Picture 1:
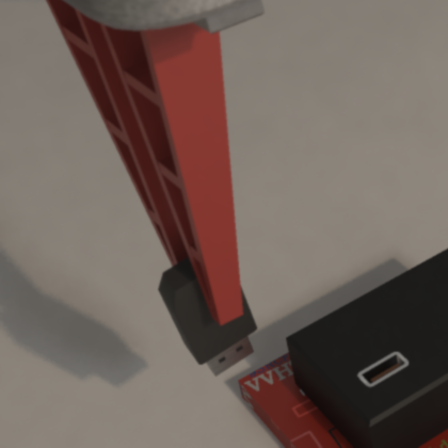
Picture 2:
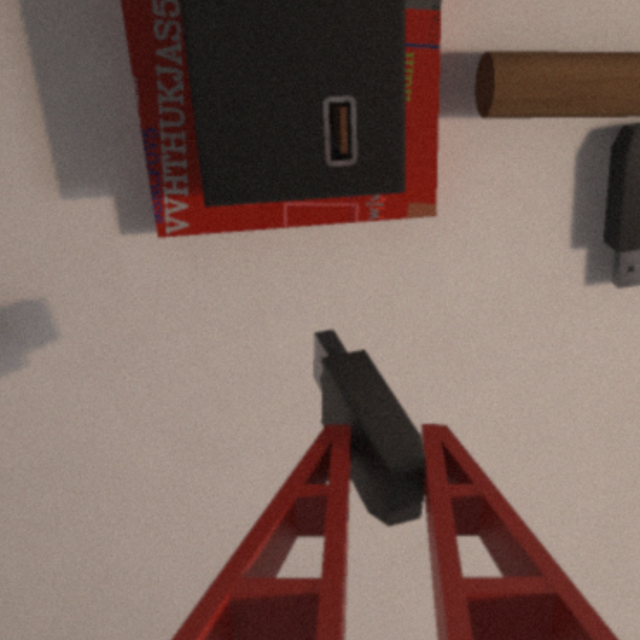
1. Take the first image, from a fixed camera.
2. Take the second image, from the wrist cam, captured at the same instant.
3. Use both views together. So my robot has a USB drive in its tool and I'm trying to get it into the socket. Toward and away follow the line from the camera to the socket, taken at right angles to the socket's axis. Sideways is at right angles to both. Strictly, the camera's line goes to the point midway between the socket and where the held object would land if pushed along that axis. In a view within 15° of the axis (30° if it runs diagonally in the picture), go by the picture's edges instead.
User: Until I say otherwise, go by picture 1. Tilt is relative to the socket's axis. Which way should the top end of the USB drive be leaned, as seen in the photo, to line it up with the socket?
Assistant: Right
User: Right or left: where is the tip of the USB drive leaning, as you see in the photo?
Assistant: right
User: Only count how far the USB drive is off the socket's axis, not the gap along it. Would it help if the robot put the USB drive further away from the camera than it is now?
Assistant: Yes
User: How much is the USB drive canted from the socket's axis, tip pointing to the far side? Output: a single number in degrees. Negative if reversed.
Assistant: +14
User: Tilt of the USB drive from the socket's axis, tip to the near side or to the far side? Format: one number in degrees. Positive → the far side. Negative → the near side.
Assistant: +14
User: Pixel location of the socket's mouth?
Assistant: (383, 369)
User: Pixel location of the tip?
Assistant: (231, 358)
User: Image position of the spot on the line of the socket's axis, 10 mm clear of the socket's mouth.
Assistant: (379, 345)
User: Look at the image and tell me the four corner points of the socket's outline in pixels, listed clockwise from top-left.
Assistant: (360, 374), (396, 354), (405, 363), (370, 384)
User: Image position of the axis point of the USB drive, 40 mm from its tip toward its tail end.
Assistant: (196, 279)
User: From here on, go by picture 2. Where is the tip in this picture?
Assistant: (323, 353)
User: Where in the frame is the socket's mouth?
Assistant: (340, 131)
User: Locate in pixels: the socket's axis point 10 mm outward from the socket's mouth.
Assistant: (347, 142)
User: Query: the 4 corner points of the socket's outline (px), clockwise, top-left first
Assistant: (328, 102), (350, 101), (352, 160), (330, 161)
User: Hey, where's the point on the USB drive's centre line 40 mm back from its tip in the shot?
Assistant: (395, 478)
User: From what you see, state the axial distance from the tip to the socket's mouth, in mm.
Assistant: 25.0 mm
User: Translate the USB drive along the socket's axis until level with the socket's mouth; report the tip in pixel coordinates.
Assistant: (309, 306)
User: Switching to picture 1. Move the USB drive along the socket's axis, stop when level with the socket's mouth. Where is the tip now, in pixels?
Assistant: (246, 420)
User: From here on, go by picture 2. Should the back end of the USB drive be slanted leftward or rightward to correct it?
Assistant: It should be slanted leftward.
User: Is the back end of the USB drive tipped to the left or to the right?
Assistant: right
